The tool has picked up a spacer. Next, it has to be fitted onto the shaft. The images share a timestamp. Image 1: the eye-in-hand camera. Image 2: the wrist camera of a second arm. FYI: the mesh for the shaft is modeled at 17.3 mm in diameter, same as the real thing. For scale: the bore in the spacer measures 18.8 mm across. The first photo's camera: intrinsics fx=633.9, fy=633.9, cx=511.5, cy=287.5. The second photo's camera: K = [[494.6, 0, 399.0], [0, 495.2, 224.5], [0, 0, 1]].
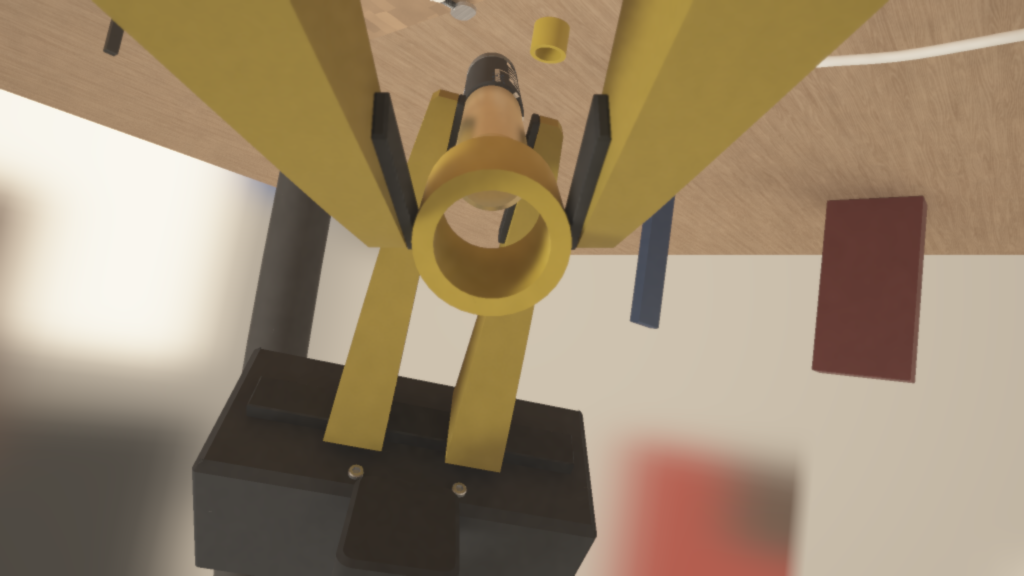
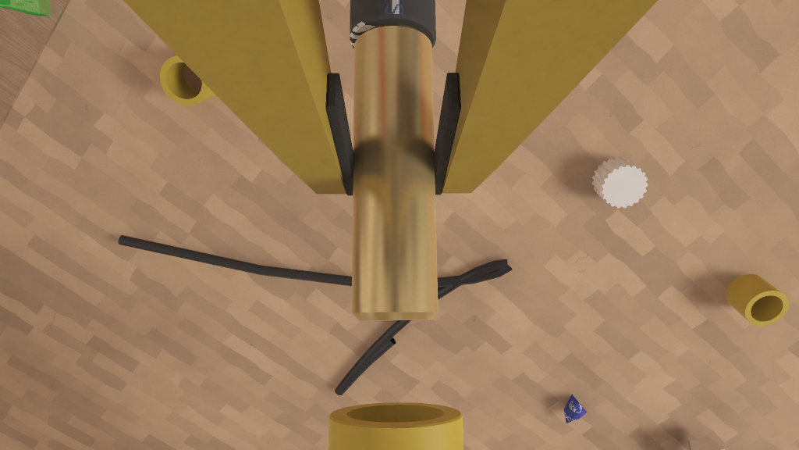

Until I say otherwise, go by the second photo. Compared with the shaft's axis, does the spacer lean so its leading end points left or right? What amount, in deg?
0°
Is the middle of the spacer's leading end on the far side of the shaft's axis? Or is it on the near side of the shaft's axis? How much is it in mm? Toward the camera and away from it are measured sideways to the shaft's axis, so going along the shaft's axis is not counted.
0.0 mm
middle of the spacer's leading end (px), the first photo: (491, 202)
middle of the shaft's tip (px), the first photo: (491, 175)
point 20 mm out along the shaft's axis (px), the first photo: (491, 207)
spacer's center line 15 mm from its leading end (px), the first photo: (491, 232)
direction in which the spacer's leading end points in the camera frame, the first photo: [-0.03, -0.46, 0.89]
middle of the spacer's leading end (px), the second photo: (395, 412)
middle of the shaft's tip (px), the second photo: (395, 320)
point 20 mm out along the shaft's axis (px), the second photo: (395, 426)
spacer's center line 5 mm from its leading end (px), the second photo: (395, 440)
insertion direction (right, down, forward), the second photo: [-0.01, -0.98, 0.19]
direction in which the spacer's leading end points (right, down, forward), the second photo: [-0.01, -0.98, 0.19]
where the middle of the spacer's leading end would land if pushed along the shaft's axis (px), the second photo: (395, 320)
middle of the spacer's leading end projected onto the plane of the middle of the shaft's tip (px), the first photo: (491, 175)
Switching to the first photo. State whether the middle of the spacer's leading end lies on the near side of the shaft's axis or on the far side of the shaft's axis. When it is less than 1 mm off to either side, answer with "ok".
ok
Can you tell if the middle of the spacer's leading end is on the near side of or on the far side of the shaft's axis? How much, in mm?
0.0 mm
